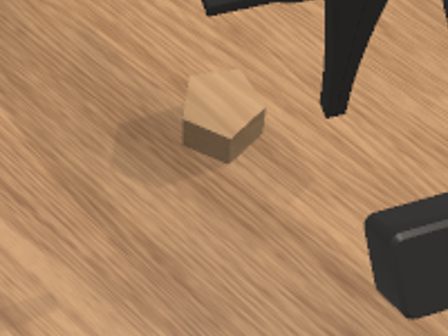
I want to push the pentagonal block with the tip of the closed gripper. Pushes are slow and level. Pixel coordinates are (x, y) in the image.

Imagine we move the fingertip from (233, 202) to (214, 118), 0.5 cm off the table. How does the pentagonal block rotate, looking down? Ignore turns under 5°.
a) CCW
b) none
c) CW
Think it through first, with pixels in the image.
In the image, it goes mostly up.
The center of mass is at (221, 114). Projected to the push's height, it's at (220, 122).
The push's line passes through the center of mass.
Pushing up, through the center of mass, slides it with almost no turn.
Answer: b
